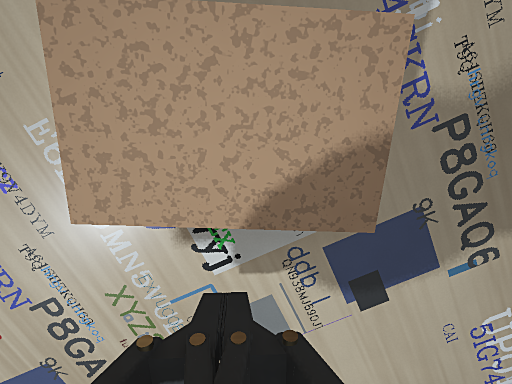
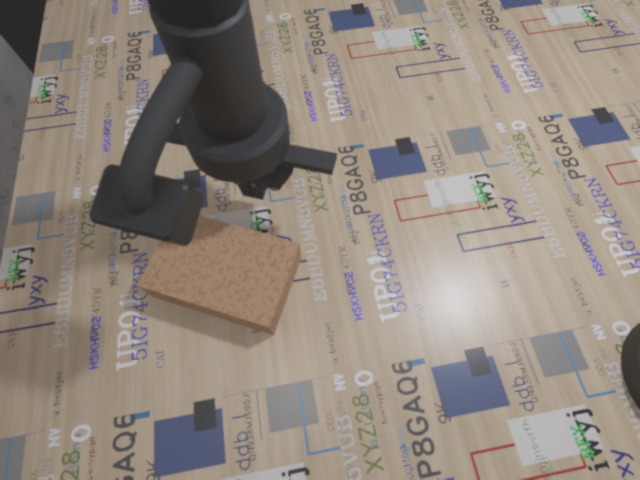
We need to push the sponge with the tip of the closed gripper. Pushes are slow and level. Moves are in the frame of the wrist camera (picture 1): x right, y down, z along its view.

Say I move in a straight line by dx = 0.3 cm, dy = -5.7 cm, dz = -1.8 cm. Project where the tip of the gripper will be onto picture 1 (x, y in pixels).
(228, 148)

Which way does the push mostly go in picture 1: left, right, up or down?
up

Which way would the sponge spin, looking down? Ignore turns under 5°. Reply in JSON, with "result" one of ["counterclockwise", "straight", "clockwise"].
{"result": "straight"}
